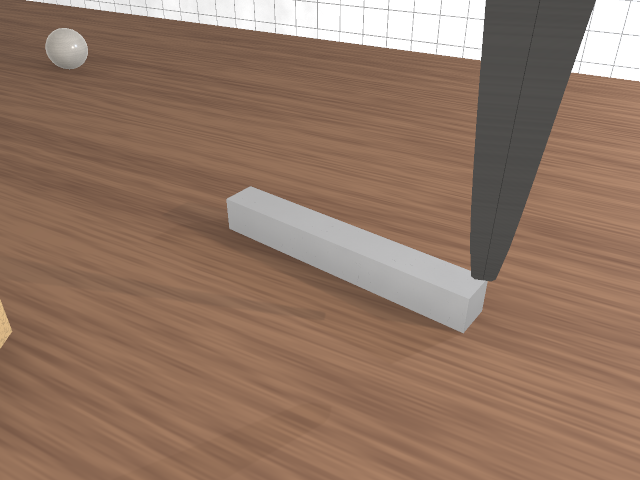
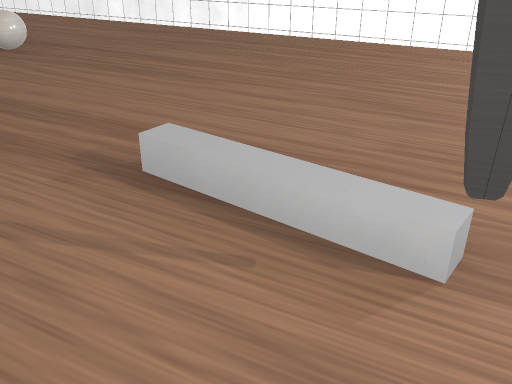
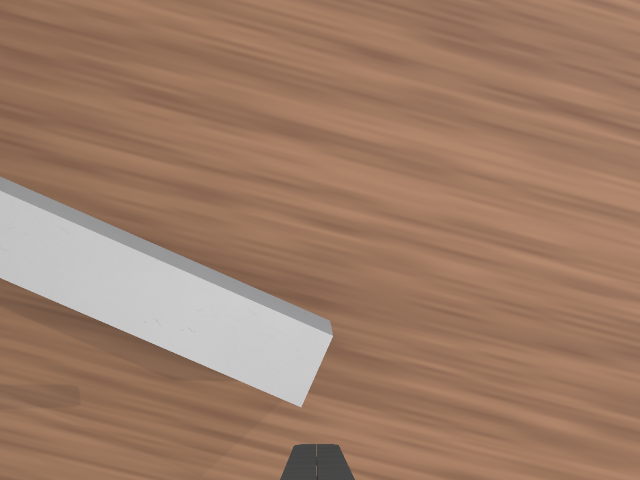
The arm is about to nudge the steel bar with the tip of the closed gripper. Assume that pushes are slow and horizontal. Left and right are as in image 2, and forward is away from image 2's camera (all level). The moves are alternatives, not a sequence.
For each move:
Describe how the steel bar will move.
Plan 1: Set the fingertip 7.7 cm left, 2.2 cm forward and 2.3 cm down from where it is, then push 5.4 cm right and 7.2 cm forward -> It slides, and turns counterclockwise by about 40° (seen from above).
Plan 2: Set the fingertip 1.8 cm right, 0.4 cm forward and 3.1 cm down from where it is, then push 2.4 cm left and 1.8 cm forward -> It slides along with almost no turn.
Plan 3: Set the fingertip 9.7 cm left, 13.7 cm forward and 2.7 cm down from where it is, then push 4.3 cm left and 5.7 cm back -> It slides, and turns counterclockwise by about 25° (seen from above).
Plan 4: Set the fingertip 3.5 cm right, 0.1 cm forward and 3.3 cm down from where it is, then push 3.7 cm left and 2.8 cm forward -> It slides along with almost no turn.
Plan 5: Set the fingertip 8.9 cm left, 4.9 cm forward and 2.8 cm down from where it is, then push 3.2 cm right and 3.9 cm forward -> It slides, and turns clockwise by about 25° (seen from above).
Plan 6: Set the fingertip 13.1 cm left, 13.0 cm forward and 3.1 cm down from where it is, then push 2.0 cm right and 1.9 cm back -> It slides along with almost no turn.
